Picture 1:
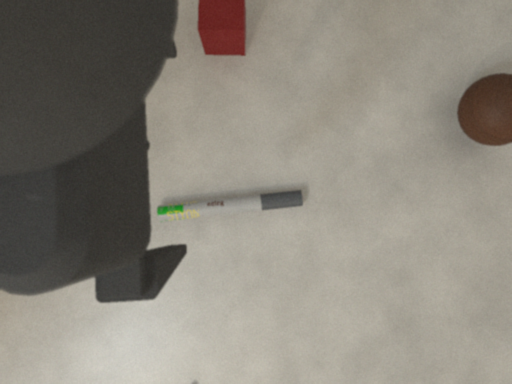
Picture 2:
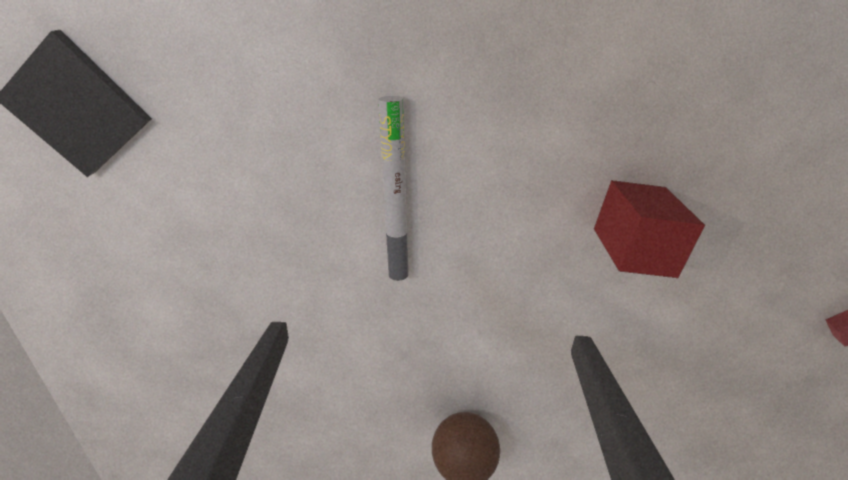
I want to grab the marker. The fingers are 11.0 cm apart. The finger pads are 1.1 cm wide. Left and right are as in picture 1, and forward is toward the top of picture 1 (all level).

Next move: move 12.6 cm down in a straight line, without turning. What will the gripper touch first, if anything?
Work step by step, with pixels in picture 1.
Path of the gripper's tip: (172, 150) to (201, 174)
Height above the table: 17.6 cm to 5.0 cm
Nothing is in the way.
Answer: Nothing
